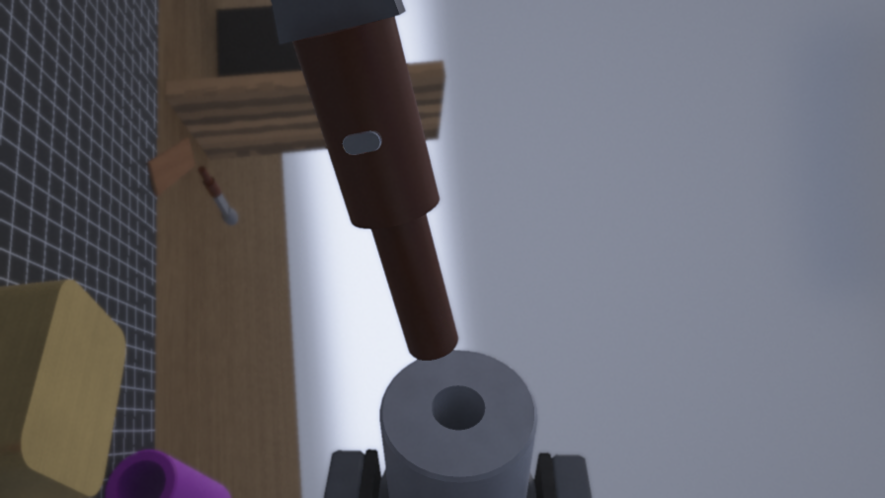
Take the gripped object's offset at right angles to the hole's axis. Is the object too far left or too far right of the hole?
left

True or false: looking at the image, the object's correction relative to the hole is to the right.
True

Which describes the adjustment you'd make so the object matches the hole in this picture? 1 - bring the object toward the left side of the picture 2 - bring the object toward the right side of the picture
2

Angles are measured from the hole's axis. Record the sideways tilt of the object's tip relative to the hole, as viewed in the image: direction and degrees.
Right, 12°

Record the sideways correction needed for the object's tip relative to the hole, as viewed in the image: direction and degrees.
Left, 12°

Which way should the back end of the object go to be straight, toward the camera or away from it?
Toward the camera, by 13°.
